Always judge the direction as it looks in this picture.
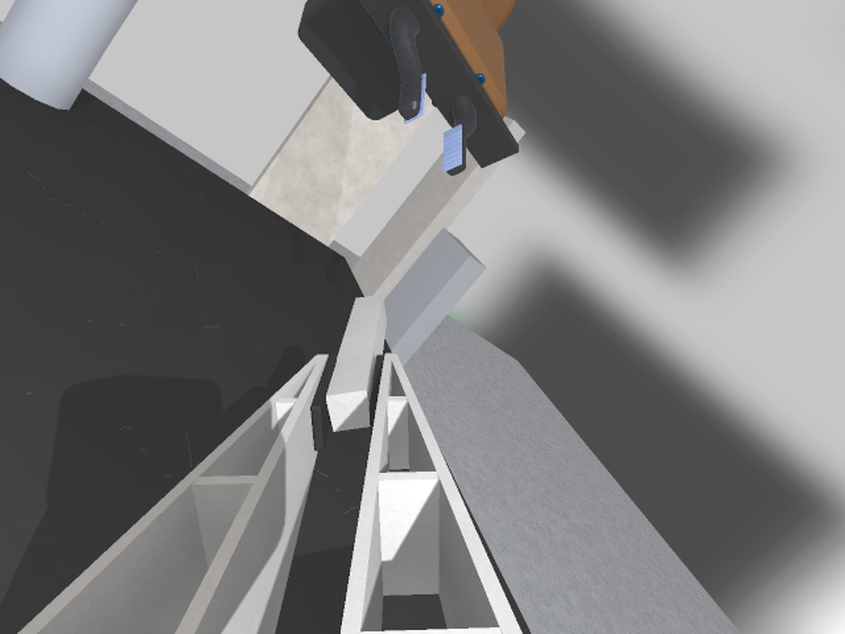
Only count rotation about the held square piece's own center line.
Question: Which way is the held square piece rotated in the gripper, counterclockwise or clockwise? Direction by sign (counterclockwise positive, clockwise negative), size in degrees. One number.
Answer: 8
